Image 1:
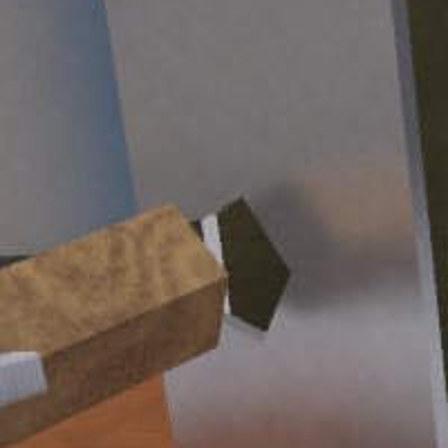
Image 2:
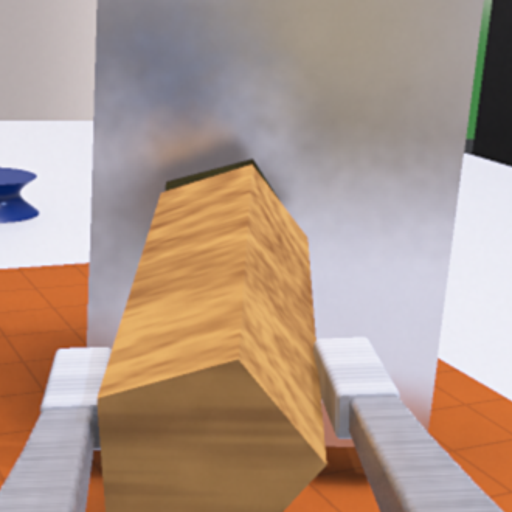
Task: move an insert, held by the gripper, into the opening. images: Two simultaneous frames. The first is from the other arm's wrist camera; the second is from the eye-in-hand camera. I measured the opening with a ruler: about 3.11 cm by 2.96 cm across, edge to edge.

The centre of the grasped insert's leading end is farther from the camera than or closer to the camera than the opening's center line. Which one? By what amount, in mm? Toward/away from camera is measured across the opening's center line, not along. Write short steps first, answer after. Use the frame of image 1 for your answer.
Image 1: tip at (181, 276), opening at (235, 270)
Image 2: tip at (227, 237), opening at (224, 228)
Let g be the gap along the axis, d the offset away from image 1's camera, and s the offset downward in image 1
s ≈ -1.8 mm
In image 1 it looks 10.9 mm out along the axis: 0.74 g + 0.67 d = 10.9
In image 2 it looks 0.1 mm across the axis (right is positive): -1.0 d - 0.08 s = 0.1
Solving: g = 14.7 mm, d = 0.0 mm
Final answer: 0.0 mm
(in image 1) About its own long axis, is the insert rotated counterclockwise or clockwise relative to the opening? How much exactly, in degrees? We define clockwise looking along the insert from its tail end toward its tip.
Counterclockwise, 5 degrees
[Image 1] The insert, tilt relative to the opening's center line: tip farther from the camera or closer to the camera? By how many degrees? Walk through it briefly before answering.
If it were straight, the insert would be seen about 50° from end-on
It's seen about 58° from end-on
Its tail end leans 58 - 50 = 8° farther from the camera, so its tip points closer to the camera
Final answer: Closer, 8 degrees
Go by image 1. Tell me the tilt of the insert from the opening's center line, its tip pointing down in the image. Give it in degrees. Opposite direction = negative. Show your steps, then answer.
Tip at (181, 276)
30 mm back along its center line: (58, 328)
If it were straight, that would be at (63, 309)
The difference has a component of 17.4 px down in the image
At about 5.31 px/mm, that's 17.4 / 5.31 = 3.3 mm
Its tail end leans asin(3.3 / 30) = 6° that way, so its tip points up in the image
Final answer: -6
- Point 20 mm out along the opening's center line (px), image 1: (164, 290)
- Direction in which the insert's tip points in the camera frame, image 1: [0.68, -0.39, 0.62]
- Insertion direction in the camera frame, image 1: [0.62, -0.27, 0.73]
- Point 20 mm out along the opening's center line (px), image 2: (231, 253)
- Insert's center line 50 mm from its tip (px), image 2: (213, 360)
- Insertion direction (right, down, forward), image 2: [-0.05, -0.27, 0.96]
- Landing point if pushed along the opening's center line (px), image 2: (223, 220)
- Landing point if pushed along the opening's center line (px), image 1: (233, 261)
